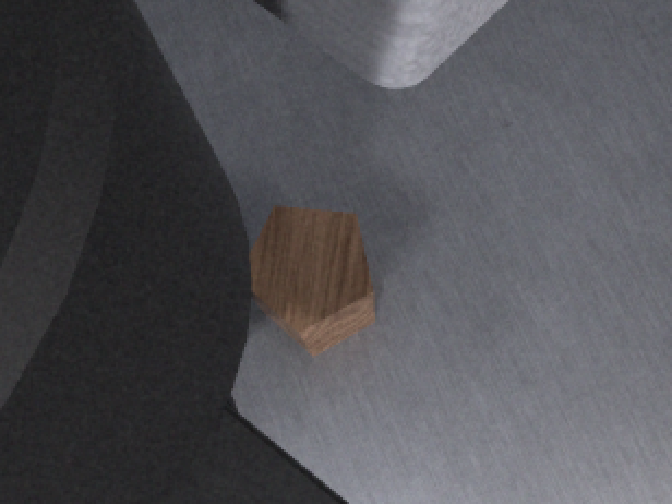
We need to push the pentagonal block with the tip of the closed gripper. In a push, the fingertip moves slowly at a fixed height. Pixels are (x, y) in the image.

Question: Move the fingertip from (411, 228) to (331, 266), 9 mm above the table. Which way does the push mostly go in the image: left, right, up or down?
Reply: left

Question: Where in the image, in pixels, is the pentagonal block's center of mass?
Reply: (315, 282)

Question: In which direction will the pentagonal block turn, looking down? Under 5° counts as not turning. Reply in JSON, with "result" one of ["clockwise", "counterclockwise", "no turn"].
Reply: {"result": "counterclockwise"}
